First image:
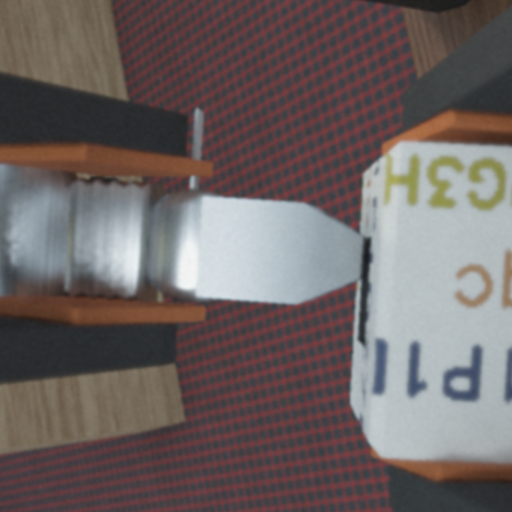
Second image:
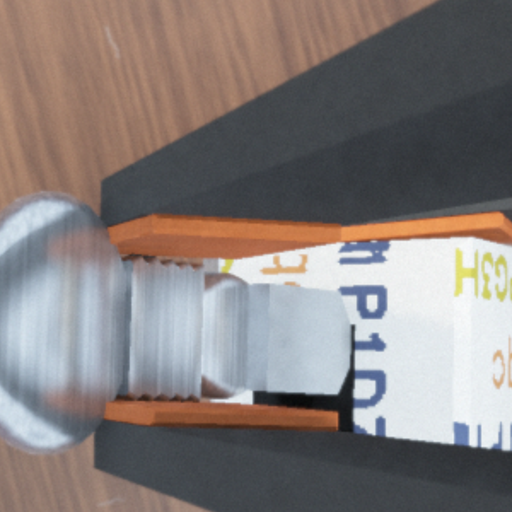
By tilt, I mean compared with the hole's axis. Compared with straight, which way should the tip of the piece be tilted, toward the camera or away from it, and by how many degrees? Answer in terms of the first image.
Away from the camera, 11°
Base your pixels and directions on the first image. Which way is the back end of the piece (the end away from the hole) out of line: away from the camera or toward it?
Away from the camera
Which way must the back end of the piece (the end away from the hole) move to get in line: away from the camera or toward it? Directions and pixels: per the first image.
Toward it
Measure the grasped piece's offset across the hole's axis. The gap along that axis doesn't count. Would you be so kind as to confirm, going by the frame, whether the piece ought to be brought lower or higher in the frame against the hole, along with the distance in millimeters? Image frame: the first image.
Lower, 3.9 mm
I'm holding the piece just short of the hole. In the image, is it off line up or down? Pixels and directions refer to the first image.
up
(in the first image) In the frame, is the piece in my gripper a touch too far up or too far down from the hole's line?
up
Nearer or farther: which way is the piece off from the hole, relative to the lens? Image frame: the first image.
Nearer
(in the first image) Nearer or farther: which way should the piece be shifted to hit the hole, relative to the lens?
Farther
